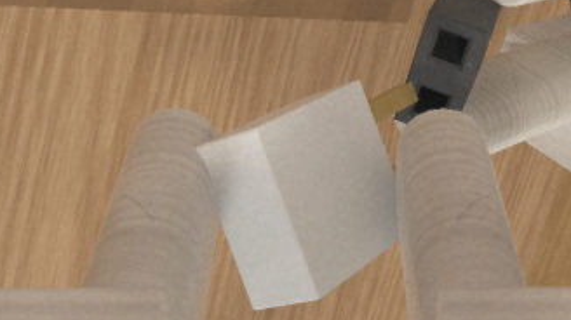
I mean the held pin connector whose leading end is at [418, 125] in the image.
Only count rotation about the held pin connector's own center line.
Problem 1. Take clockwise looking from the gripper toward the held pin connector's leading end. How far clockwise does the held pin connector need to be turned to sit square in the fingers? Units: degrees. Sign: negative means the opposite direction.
26.0
